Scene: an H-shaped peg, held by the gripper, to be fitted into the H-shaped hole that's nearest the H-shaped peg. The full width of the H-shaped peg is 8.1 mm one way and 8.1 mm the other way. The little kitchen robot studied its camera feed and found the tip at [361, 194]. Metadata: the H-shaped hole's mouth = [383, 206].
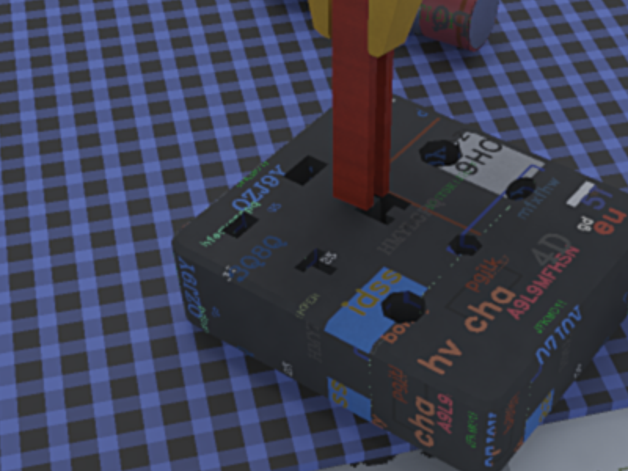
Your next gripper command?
Tilt the H-shaped peg's top 2 degrees left and 6 degrees closer to the camera, pivoting on its tip. Turn it 2 degrees clockwise, as seen from its top. Shift the H-shaped peg 4.3 mm right and 1.2 mm closer to the camera. Then push it straight in.
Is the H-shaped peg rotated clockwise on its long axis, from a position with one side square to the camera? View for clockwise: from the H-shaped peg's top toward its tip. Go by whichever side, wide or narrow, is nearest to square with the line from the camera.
Yes
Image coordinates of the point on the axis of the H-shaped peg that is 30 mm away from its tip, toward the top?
[363, 54]
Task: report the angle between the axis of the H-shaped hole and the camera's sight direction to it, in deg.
50 degrees
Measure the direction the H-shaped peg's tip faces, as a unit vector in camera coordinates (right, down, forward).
[-0.05, 0.71, 0.71]
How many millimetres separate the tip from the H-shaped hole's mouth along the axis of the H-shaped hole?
2.3 mm
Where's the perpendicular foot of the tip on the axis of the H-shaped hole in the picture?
[382, 197]
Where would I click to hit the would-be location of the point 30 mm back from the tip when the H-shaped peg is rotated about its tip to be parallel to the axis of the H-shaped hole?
[356, 63]
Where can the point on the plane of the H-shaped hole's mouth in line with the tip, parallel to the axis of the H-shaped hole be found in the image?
[361, 203]
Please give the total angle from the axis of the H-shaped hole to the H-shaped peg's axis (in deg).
6 degrees
